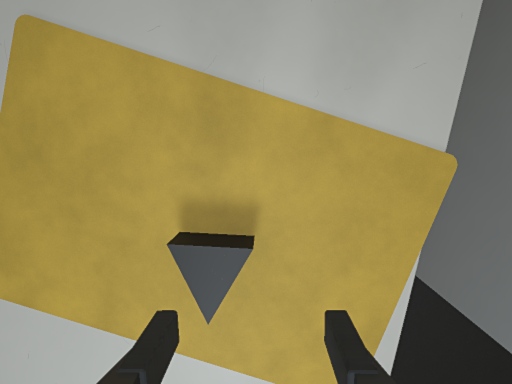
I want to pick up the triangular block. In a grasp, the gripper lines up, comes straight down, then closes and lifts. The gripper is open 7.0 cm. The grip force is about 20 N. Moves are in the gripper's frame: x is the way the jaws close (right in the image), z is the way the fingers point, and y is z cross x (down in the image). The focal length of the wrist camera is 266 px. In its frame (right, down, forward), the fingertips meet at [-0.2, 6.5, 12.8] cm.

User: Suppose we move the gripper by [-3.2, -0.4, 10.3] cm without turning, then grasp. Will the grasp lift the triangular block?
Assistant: No.

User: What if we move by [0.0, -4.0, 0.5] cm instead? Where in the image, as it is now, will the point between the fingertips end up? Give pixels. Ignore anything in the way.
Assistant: [249, 243]

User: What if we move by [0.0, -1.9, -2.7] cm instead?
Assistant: [246, 326]
